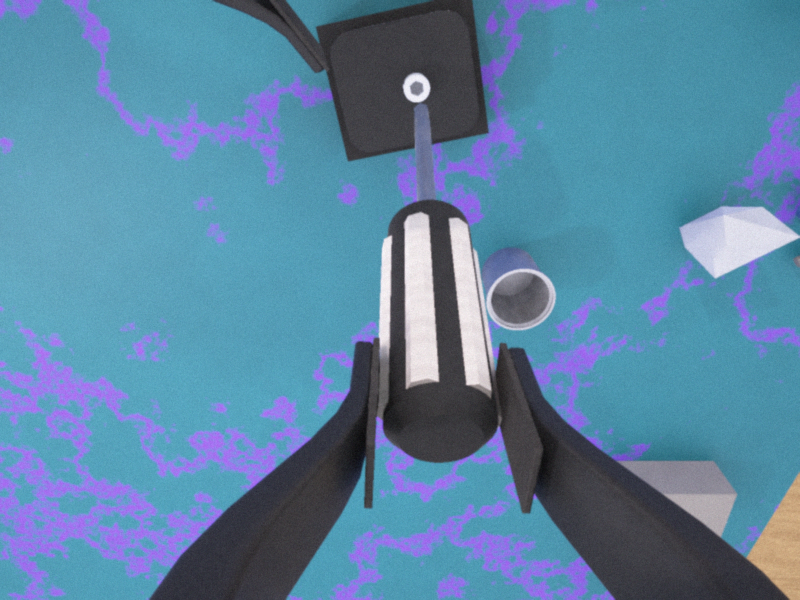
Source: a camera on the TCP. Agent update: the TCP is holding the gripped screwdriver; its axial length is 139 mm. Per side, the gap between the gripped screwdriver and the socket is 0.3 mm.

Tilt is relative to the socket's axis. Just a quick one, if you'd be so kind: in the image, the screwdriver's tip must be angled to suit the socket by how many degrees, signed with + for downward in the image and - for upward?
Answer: +16.4°

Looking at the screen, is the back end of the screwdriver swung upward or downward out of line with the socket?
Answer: downward

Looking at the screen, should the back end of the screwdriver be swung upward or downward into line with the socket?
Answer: upward

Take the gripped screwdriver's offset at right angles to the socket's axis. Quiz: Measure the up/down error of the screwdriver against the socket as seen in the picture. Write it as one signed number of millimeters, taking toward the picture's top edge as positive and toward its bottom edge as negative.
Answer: -4.0 mm

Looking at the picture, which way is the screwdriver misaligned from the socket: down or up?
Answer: Down
